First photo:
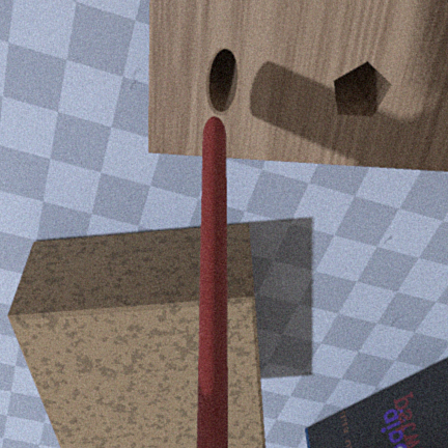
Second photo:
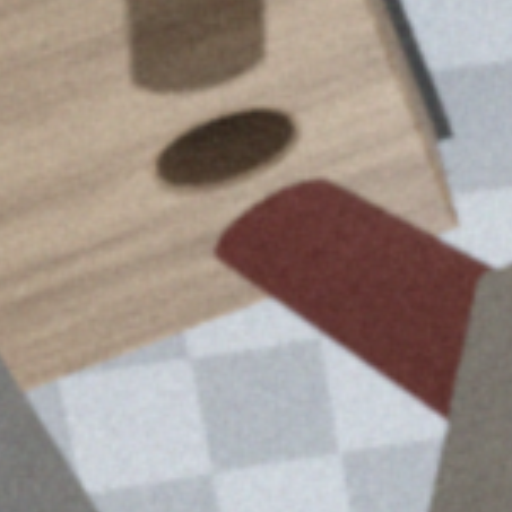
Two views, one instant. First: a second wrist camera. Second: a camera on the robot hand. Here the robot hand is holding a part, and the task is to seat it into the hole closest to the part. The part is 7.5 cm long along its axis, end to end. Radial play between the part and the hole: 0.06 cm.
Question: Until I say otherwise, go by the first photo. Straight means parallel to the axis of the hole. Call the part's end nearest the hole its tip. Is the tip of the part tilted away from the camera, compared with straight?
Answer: No
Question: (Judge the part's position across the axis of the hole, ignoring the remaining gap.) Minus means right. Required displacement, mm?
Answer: -2 mm
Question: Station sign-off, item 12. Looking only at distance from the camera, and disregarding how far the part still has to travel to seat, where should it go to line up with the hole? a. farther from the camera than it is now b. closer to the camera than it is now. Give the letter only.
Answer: b
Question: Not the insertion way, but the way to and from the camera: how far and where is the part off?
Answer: 3 mm too far from the camera
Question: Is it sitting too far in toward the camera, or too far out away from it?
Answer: Too far out away from it
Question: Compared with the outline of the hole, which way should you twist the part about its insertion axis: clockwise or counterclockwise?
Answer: Twist it clockwise.
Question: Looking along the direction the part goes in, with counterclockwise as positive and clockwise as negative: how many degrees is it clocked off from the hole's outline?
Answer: 5°
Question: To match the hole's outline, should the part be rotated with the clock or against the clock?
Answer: with
